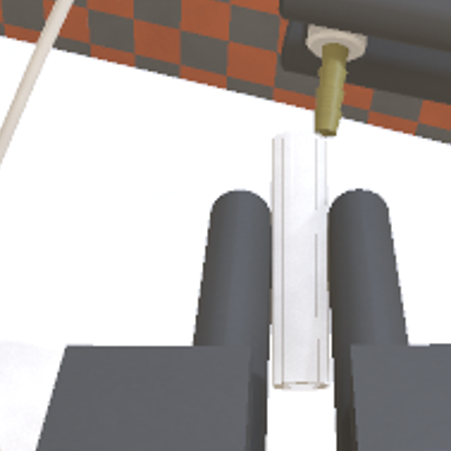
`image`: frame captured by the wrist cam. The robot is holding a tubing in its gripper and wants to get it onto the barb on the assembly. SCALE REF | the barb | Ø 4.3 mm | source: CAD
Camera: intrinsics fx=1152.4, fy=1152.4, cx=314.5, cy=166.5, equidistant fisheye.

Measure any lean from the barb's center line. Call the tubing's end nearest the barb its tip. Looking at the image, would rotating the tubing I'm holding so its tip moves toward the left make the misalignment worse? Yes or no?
Yes

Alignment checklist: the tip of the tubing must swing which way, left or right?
right

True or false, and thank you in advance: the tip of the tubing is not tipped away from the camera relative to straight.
True

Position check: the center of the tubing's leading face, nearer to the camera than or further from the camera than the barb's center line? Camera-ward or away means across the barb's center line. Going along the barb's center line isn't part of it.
Nearer

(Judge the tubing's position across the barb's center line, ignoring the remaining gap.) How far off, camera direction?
7 mm too close to the camera.
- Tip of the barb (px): (325, 133)
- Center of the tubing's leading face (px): (299, 139)
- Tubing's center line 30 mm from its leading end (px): (300, 350)
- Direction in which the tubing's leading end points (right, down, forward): [-0.01, -0.95, 0.32]

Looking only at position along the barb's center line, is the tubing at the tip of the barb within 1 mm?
No
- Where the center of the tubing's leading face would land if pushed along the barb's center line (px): (302, 110)
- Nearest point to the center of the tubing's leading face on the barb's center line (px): (322, 160)
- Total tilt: 8 degrees
